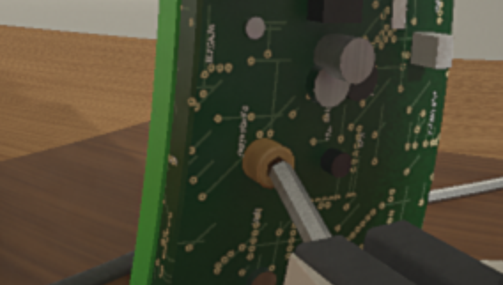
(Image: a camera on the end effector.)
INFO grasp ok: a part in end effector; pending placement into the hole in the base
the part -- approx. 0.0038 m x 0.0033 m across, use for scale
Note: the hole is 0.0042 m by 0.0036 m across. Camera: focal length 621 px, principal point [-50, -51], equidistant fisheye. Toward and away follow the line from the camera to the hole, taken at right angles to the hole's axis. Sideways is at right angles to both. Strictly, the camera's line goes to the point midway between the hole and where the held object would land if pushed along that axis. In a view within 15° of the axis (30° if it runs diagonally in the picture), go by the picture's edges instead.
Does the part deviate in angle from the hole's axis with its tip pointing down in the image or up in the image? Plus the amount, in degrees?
Up, 21 degrees

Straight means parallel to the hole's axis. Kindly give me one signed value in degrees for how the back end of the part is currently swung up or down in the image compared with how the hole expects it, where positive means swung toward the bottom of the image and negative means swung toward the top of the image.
+21°

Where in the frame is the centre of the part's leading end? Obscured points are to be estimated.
[279, 169]

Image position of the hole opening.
[276, 168]

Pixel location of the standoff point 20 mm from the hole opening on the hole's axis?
[346, 211]

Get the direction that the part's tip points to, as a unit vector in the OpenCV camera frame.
[0.02, -0.39, 0.92]

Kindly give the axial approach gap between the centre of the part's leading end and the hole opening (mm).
1 mm

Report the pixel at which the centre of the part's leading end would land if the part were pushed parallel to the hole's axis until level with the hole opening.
[276, 167]

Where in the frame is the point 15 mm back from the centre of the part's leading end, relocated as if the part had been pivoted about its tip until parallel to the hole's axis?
[330, 200]
